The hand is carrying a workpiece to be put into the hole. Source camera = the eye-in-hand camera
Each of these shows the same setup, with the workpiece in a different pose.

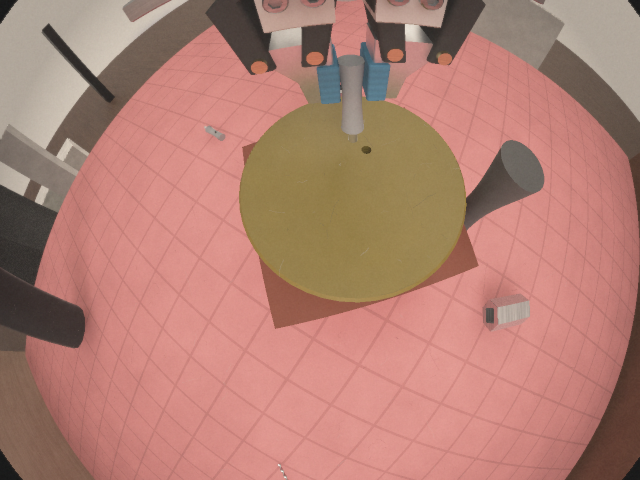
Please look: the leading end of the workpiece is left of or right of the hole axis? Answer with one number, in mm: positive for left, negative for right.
6.2

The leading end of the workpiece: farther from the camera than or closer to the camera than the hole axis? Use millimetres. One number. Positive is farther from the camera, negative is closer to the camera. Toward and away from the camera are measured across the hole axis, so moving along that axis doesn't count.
0.1

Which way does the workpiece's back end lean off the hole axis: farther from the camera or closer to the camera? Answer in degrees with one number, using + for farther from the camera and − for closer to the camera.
7

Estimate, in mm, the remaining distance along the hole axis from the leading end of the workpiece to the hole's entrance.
6.2 mm

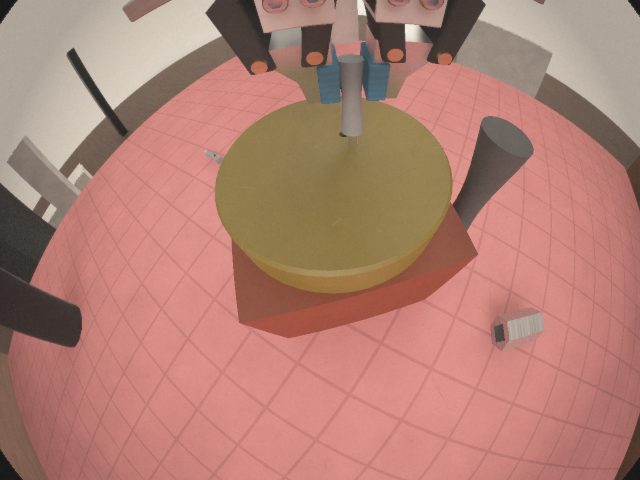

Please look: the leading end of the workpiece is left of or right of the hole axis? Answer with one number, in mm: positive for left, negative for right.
-3.6

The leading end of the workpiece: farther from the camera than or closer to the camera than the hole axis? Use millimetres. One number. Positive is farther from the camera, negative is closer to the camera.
-8.8

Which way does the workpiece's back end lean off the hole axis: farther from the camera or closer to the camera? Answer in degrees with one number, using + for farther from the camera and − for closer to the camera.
0

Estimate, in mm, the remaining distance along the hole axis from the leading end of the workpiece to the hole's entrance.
1.8 mm

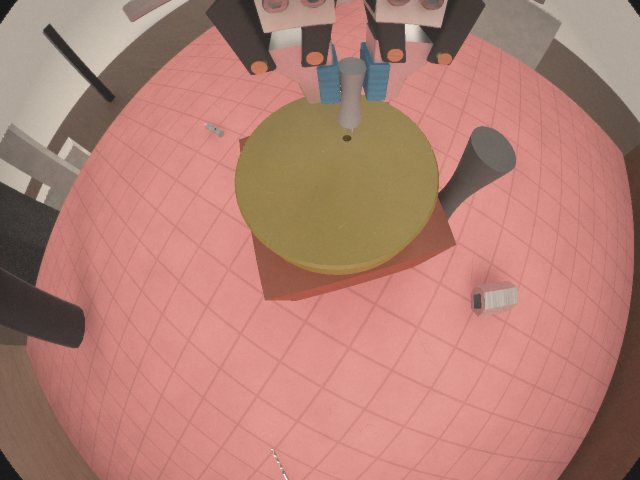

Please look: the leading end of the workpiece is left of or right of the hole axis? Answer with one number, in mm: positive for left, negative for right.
-0.8

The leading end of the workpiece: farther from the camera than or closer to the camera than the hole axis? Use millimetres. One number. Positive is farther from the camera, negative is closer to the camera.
-6.2

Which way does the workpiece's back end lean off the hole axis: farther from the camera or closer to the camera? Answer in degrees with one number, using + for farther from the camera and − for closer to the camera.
-7

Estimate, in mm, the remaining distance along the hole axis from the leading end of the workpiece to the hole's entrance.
14.1 mm

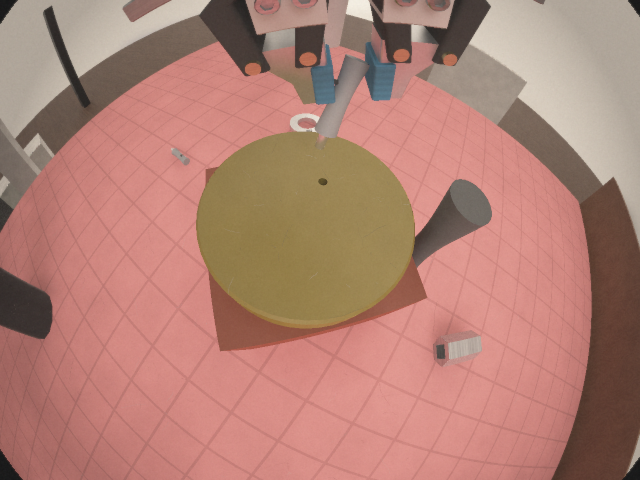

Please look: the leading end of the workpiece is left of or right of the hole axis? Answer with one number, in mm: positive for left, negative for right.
4.2

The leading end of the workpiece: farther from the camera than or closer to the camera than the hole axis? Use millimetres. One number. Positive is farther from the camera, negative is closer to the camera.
-1.2

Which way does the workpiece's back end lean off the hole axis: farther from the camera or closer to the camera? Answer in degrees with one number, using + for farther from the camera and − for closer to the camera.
13

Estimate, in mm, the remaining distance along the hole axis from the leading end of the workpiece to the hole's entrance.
22.6 mm

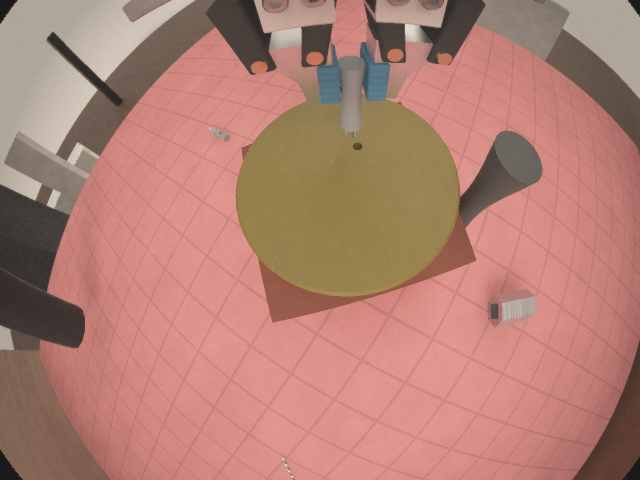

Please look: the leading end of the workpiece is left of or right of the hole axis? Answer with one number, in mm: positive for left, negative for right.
2.7

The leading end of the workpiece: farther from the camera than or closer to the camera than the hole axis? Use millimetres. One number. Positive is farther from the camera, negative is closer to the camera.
1.8

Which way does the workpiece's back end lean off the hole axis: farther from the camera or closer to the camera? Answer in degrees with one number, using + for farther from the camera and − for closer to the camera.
1

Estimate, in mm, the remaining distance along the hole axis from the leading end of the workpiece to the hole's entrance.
6.2 mm
